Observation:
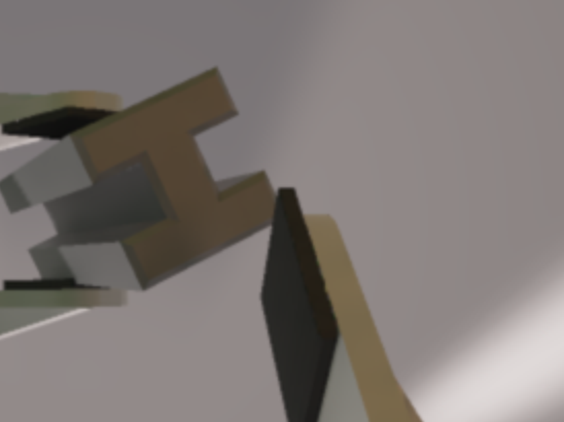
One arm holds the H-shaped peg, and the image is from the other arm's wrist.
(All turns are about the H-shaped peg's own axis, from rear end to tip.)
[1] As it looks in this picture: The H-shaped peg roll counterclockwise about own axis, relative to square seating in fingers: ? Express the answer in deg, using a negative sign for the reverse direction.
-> 25
